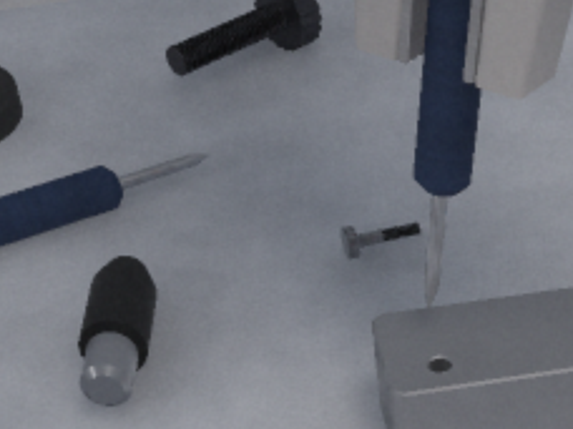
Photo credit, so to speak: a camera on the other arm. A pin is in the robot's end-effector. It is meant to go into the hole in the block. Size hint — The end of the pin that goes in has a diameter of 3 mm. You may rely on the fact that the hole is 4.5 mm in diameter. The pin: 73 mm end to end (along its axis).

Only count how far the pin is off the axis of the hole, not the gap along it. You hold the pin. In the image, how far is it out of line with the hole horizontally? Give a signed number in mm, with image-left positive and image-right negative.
+1 mm
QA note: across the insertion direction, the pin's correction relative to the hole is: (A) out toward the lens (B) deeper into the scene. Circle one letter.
A
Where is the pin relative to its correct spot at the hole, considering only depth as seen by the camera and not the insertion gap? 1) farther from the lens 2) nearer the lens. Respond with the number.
1
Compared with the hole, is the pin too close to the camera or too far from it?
Too far
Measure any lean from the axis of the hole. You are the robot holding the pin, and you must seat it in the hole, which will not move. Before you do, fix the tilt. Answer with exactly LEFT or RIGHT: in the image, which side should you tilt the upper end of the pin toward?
LEFT
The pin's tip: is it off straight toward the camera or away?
Toward, by 4°.
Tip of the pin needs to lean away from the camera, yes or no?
Yes
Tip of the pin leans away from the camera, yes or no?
No
